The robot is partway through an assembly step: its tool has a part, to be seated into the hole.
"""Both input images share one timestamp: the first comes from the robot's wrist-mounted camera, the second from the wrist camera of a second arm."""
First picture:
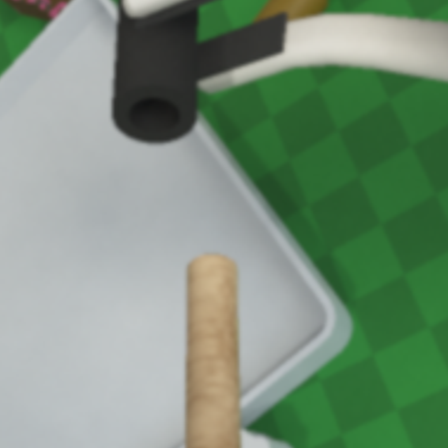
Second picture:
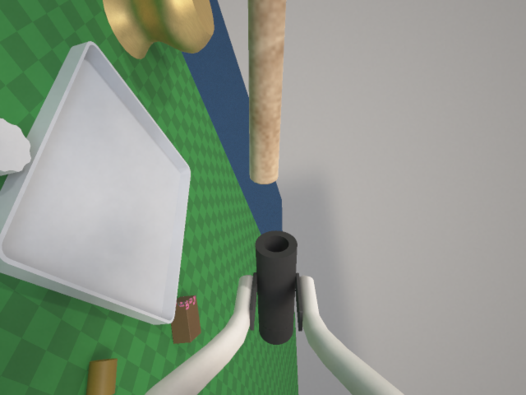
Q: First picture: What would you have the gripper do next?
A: Swing the part's tail end 2° away from the camera, pivoting on its tip. Shift the part 9.0 mm left and 2.2 mm away from the camera. Then push it straight in.
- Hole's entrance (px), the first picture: (154, 115)
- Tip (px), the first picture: (212, 265)
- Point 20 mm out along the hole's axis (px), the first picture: (150, 220)
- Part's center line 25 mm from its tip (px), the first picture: (212, 428)
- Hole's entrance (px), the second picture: (276, 243)
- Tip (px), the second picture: (263, 178)
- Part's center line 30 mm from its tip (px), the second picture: (266, 50)
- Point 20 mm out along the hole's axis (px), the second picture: (276, 191)
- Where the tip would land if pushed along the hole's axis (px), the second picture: (265, 262)
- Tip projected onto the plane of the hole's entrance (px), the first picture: (211, 106)
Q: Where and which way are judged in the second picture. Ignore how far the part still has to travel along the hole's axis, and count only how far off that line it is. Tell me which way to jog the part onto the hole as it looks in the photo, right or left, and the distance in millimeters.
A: Right, 3.4 millimeters
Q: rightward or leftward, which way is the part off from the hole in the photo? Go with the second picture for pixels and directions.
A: leftward
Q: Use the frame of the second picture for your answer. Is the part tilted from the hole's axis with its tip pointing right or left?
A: Left
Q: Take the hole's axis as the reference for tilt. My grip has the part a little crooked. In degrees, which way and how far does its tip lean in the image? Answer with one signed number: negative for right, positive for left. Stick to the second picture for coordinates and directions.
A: 2°
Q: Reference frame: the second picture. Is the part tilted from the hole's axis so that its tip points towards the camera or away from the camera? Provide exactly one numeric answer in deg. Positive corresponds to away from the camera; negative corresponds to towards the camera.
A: 1
